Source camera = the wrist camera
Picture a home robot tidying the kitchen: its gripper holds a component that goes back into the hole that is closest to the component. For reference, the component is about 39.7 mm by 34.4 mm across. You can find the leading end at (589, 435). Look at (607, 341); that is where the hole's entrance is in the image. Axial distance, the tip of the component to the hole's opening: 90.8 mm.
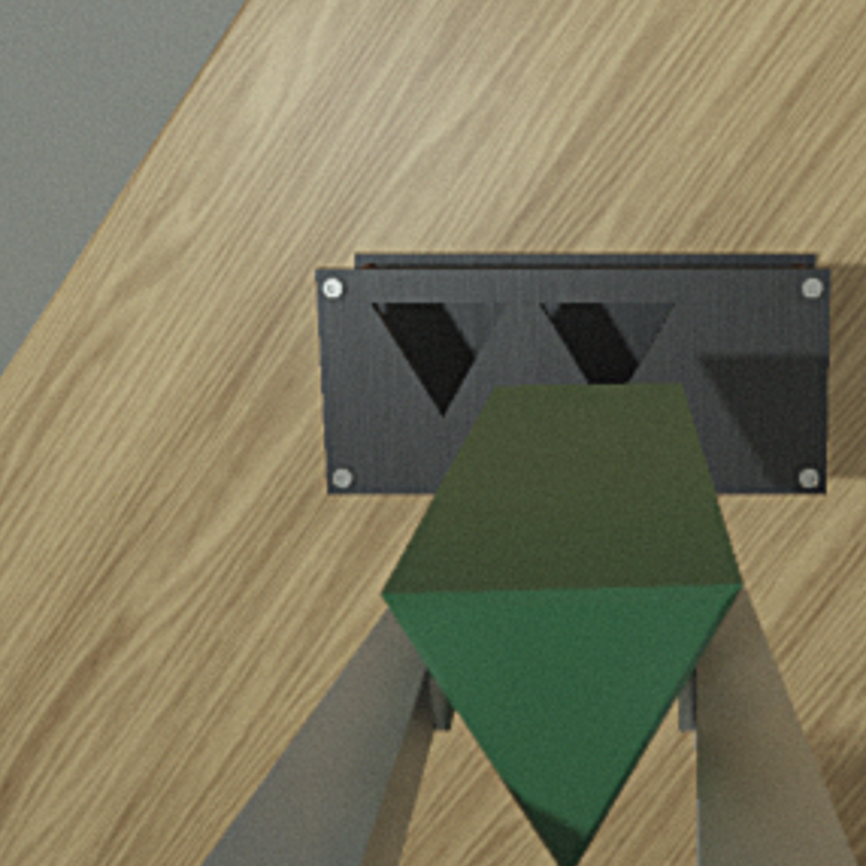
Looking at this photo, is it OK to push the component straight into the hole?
Not yet. Tilt the component's back end 4° left and 3° down in the image, pivoting on its leading end. Move the component 3 mm left and 2 mm up in the image. Then push it straight in.
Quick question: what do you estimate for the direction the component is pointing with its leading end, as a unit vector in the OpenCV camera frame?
[-0.07, -0.11, 0.99]
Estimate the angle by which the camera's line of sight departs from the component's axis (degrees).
14
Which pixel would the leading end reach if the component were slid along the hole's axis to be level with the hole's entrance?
(616, 348)
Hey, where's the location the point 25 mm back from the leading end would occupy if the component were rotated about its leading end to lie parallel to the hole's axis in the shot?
(578, 472)
